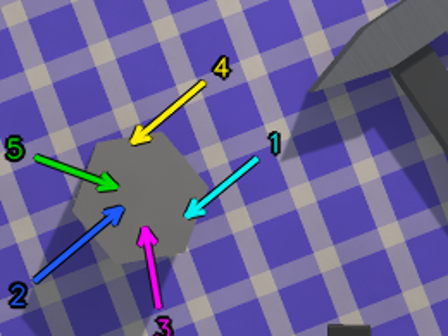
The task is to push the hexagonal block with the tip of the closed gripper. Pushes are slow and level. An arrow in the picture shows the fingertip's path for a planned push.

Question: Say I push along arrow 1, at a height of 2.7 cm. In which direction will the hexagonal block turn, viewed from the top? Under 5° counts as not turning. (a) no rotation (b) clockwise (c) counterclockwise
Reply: b
